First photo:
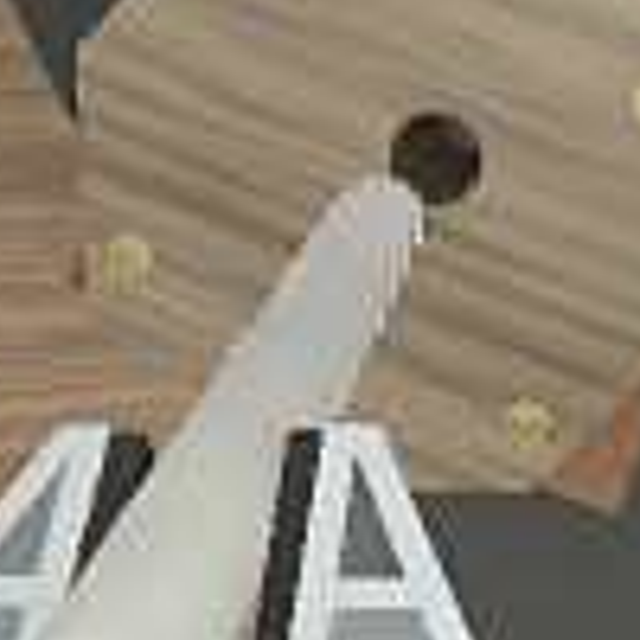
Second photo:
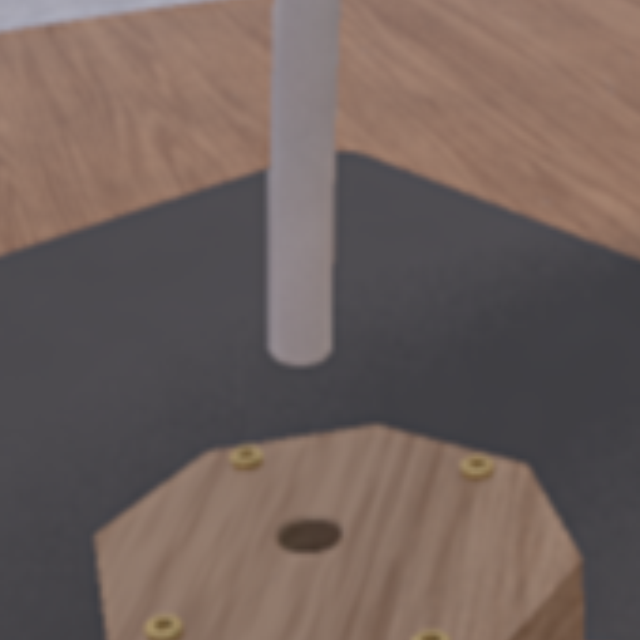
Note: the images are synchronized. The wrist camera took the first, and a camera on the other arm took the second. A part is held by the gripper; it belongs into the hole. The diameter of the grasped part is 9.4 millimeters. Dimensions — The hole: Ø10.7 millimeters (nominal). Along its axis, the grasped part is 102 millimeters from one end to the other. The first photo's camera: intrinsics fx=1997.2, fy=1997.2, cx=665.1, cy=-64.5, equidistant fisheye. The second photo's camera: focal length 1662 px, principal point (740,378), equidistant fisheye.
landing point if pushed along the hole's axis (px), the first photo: (425,170)
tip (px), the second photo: (300,352)
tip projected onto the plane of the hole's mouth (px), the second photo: (317,535)
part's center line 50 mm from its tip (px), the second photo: (306,28)

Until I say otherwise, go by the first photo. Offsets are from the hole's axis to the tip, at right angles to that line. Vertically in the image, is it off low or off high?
Low
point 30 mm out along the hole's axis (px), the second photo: (293,366)
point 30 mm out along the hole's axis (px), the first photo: (394,202)

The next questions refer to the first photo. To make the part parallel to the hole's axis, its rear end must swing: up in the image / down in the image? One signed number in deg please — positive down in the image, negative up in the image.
-5

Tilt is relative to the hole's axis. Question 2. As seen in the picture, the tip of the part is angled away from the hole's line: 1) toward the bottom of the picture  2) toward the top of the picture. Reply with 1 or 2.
2
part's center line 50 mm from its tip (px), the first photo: (284,385)
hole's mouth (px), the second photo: (310,533)
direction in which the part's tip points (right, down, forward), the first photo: [0.01, -0.11, 0.99]
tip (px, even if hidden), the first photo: (380,218)
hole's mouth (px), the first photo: (434,160)
